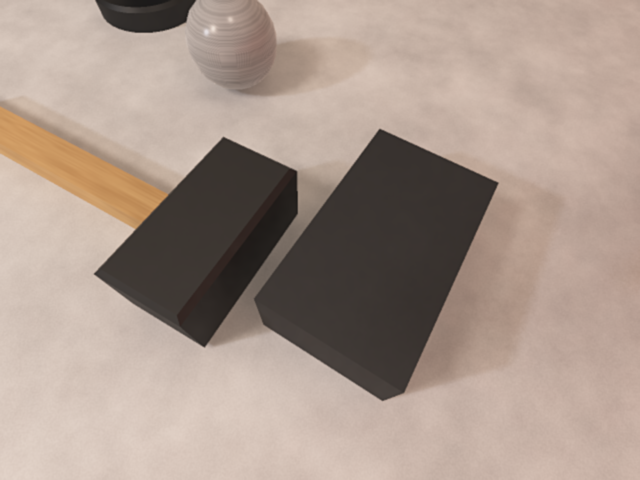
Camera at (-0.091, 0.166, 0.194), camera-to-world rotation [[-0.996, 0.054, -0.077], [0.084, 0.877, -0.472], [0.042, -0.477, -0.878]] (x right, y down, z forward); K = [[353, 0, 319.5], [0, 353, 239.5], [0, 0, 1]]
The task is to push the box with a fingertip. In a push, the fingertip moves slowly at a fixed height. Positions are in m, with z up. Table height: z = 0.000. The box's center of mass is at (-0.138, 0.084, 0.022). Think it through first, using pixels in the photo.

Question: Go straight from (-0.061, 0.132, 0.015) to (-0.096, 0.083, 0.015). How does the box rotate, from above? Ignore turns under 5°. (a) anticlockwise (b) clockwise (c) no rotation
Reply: Center of mass: (380, 253)
Path: (236, 358) to (304, 261)
Looking along the push, its line passes 0.035 m left of the center of mass.
Pushing on the left turns it clockwise.
Answer: b
